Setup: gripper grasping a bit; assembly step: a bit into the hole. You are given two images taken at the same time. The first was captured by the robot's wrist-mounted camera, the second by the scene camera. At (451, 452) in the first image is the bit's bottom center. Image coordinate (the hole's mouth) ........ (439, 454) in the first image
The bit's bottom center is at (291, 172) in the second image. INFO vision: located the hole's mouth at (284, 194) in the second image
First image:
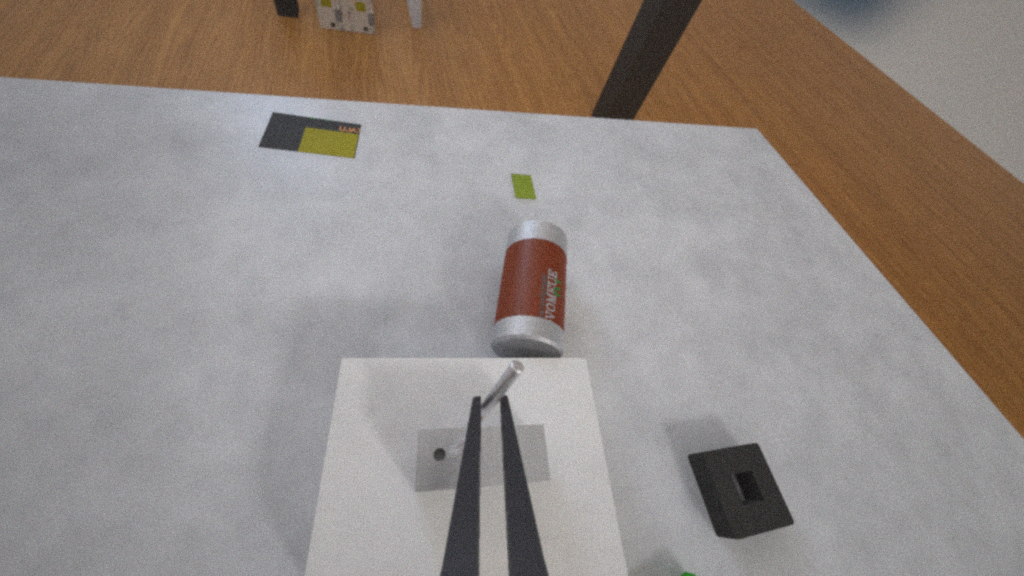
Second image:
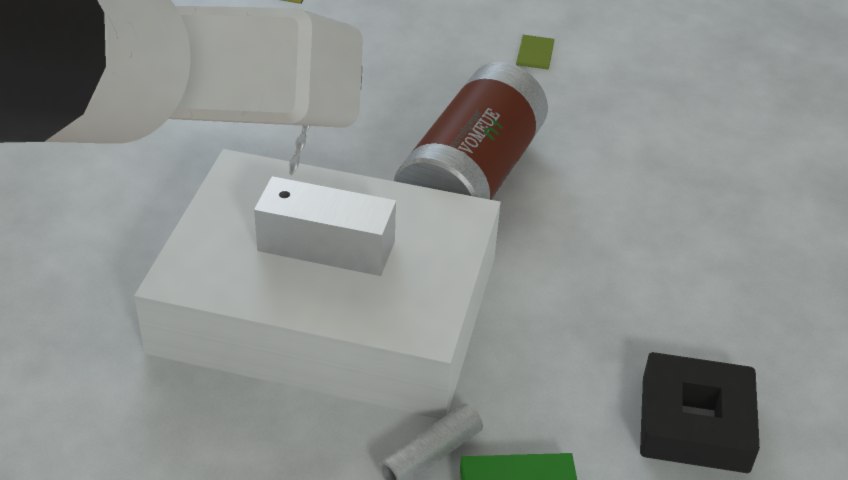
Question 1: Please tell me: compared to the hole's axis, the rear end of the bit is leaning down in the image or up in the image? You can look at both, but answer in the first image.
Up
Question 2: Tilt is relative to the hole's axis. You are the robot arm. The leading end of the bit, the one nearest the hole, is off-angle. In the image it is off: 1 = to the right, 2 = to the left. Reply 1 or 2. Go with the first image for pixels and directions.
2
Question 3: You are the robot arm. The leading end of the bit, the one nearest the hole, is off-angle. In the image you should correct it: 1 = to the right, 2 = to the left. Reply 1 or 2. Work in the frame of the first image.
1
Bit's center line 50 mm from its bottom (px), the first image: (493, 398)
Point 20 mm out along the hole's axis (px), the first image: (442, 449)
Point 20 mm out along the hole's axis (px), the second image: (282, 164)
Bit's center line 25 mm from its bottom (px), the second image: (304, 129)
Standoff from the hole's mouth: 16.1 mm
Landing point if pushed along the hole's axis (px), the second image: (292, 197)
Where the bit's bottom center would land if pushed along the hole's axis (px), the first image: (448, 455)
